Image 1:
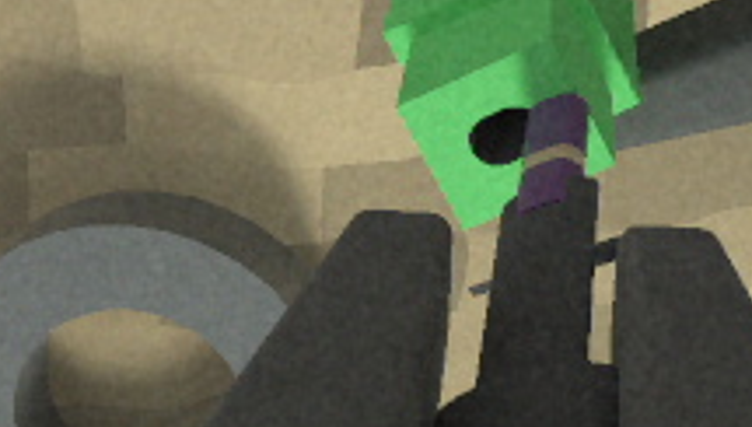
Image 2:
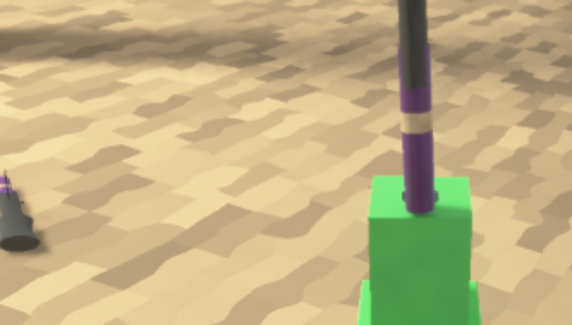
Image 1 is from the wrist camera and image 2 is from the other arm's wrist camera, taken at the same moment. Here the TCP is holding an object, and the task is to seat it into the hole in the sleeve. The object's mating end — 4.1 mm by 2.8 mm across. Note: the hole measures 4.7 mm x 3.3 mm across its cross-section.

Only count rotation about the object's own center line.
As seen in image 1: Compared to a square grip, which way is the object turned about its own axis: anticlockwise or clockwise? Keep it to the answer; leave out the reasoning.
anticlockwise
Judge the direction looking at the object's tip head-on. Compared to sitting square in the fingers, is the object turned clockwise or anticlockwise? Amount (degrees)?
clockwise, 26°
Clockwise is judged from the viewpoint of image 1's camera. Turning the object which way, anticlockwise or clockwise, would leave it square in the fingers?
clockwise
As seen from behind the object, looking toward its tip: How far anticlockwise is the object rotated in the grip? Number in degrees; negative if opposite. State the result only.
26
